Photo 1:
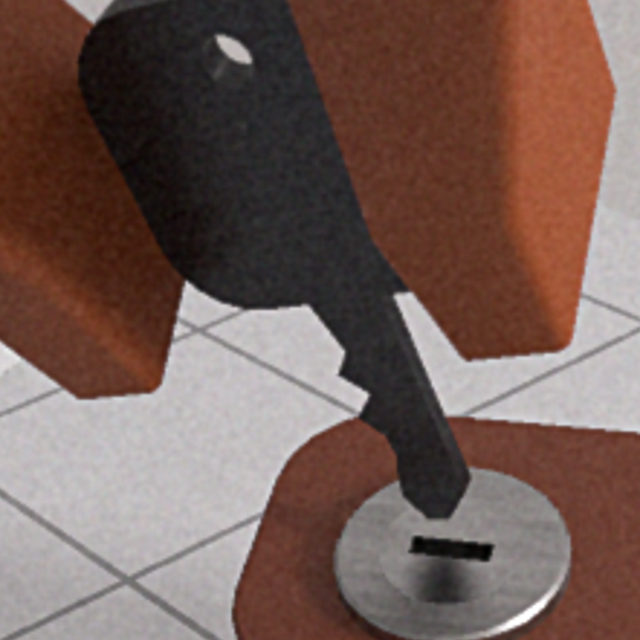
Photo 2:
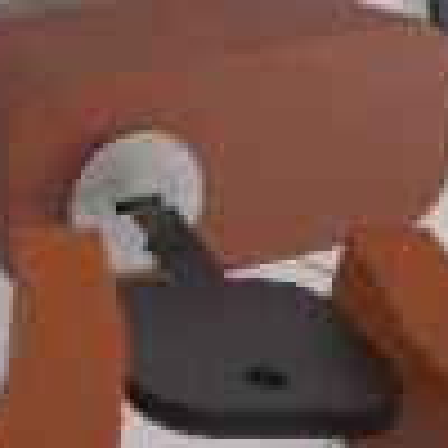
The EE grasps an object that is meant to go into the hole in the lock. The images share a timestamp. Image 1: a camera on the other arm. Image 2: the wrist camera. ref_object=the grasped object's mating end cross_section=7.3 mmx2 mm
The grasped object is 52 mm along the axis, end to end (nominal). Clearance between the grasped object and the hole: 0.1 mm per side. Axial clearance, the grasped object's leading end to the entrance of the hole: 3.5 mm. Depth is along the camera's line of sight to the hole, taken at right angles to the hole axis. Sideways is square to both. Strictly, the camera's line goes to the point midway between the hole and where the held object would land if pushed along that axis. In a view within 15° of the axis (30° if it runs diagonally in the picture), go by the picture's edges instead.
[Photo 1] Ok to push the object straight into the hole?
Not yet. Swing the object's rear end 15 degrees to the right and 6 degrees toward the viewer, pivoting on its tip. Roll it 5 degrees anticlockwise, as seen from its rear end. Shift the object 1 mm to the right and 1 mm toward the viewer. Then push it straight in.

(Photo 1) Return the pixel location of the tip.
(442, 511)

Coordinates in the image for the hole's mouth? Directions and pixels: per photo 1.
(451, 549)

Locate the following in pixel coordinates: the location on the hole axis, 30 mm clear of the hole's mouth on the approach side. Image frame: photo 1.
(430, 282)

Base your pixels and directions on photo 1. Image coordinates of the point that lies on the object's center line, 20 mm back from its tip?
(363, 336)

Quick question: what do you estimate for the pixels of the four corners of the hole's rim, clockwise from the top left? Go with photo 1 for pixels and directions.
(413, 535), (494, 544), (489, 562), (408, 553)

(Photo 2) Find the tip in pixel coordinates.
(145, 206)

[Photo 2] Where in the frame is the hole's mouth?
(138, 204)

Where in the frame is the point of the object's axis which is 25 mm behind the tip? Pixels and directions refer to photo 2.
(199, 290)

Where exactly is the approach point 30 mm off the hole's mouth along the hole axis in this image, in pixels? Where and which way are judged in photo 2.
(271, 300)

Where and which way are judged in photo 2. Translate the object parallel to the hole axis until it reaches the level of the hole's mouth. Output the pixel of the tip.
(133, 197)

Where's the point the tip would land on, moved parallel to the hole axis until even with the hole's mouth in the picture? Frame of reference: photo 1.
(444, 538)
